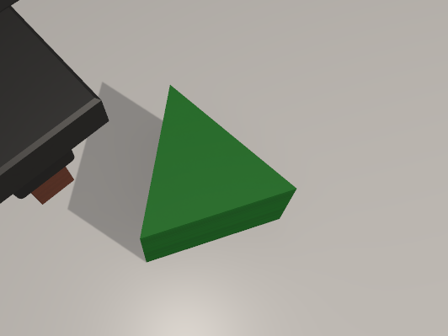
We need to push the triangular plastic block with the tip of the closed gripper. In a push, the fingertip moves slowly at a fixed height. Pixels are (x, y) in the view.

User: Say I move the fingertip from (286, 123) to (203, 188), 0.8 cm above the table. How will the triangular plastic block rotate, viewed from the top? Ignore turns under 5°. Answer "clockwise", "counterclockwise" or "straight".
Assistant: straight

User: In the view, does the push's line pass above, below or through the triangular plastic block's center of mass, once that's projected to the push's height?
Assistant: Through it

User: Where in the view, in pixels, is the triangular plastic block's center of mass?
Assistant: (200, 184)
